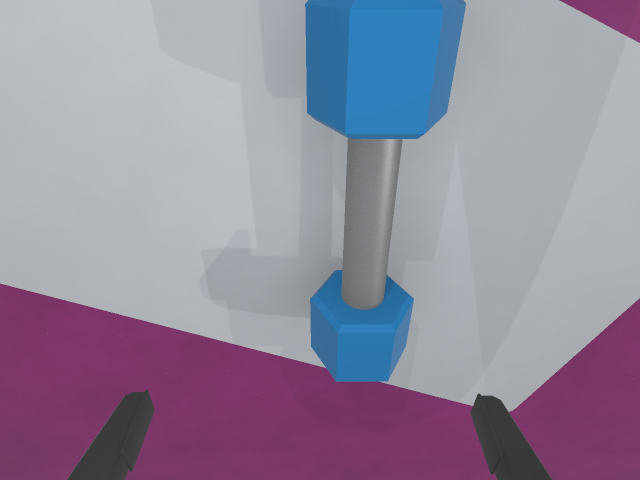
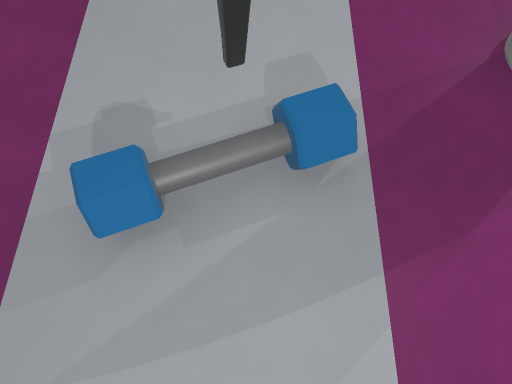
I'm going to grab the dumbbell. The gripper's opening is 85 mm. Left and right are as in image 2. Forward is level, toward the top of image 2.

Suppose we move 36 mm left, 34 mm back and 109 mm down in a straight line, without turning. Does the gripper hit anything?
No
